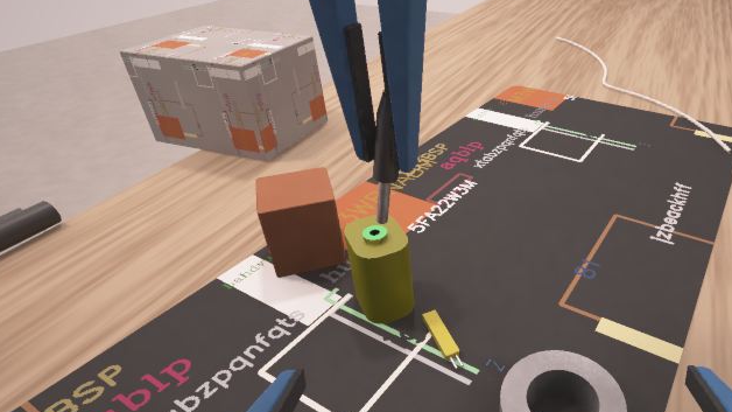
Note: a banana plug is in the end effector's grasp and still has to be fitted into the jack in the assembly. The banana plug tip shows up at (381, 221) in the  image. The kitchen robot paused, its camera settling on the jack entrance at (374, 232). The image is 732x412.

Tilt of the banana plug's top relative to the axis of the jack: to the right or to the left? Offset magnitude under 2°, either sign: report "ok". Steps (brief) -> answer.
Leading end at (381, 221)
30 mm back along its center line: (388, 143)
If it were straight, that would be at (371, 143)
The difference has a component of 16.5 px to the right
At about 3.24 px/mm, that's 16.5 / 3.24 = 5.1 mm
Its top leans asin(5.1 / 30) = 10° that way, so its leading end points to the left
Answer: Right
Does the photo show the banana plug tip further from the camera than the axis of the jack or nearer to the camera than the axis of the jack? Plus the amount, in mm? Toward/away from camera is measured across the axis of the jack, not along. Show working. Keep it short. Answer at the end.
Leading end at (381, 221), jack at (374, 232)
Gap along the axis ≈ 22.5 mm
Pushed straight in, it lands at (388, 271)
Its miss has a component of 40.0 px nearer to the camera
Scale that way ≈ 1.54 px/mm
Offset = 40.0 / 1.54 = 26.0 mm
Answer: 26.0 mm nearer
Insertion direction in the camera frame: [-0.01, 0.82, 0.58]
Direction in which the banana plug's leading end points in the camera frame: [-0.18, 0.82, 0.55]
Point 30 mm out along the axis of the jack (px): (365, 168)
